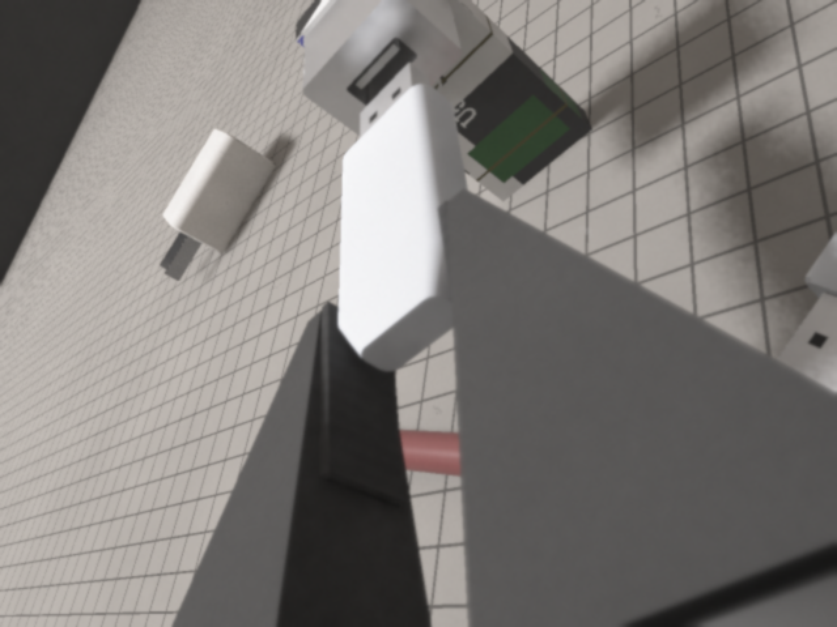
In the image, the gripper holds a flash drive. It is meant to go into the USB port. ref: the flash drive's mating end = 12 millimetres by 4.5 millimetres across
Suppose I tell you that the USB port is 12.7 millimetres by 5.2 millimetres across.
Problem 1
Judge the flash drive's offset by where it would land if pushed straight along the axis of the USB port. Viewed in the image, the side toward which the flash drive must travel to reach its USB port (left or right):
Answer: Left

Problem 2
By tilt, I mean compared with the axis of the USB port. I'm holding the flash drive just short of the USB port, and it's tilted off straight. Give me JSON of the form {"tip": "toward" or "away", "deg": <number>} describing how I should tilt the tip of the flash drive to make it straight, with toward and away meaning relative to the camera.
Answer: {"tip": "toward", "deg": 3}

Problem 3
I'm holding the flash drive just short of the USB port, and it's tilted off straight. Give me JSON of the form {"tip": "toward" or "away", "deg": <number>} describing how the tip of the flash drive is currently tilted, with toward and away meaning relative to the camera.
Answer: {"tip": "away", "deg": 3}
